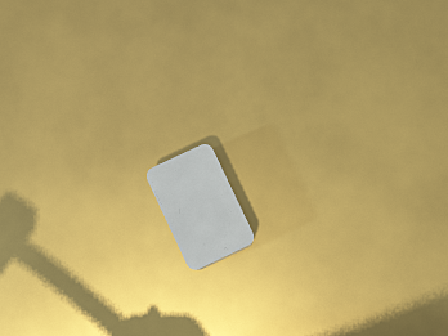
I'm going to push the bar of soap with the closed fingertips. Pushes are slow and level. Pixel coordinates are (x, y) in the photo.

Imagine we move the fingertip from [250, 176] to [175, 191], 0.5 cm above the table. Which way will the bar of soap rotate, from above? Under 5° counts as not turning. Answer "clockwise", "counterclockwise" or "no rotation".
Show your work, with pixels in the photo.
In the photo, it goes mostly left.
The center of mass is at [201, 208].
The push's line passes above the center of mass.
Pushing left, above the center of mass, turns it counterclockwise.
Answer: counterclockwise
